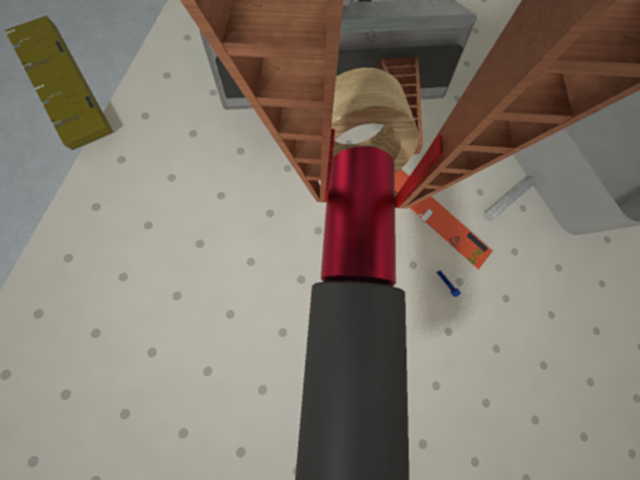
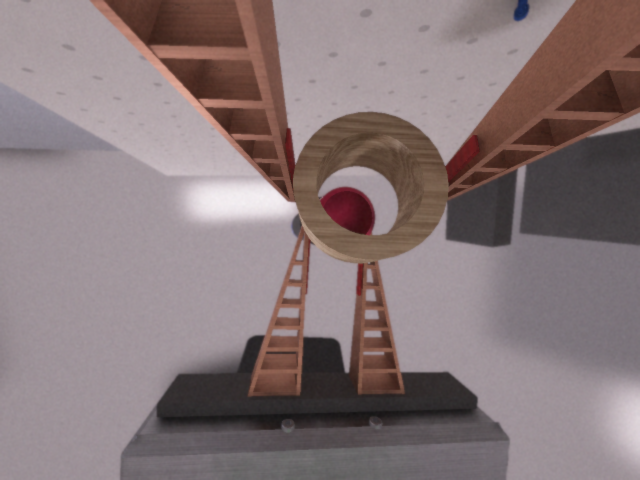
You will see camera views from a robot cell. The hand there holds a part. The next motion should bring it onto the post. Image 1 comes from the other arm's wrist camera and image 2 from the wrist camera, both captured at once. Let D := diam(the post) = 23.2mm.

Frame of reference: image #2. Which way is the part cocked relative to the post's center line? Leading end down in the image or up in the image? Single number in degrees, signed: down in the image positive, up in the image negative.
12
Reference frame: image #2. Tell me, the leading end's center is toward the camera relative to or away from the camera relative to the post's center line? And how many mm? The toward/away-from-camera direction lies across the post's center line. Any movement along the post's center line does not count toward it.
away, 2.7 mm
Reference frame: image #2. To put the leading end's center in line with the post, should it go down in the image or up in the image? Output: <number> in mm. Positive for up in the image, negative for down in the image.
-3.2
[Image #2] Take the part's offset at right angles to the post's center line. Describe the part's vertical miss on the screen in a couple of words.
Too far up
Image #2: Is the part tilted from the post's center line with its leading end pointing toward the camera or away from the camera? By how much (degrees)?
away, 5°
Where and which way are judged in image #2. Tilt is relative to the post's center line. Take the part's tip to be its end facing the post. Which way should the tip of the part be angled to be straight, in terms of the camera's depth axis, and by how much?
Toward the camera, 5°
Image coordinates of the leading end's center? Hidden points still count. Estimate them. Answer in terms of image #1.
(363, 154)
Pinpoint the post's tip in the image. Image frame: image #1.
(361, 162)
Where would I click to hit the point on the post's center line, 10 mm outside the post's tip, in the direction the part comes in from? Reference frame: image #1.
(361, 139)
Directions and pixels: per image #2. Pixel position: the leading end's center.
(357, 204)
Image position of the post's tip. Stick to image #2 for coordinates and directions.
(347, 217)
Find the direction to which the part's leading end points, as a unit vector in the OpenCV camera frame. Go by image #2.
[0.02, 0.14, 0.99]
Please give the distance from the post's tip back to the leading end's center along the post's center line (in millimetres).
6.3 mm
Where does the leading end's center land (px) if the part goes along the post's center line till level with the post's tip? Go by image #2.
(351, 206)
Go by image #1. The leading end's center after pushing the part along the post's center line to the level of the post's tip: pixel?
(363, 169)
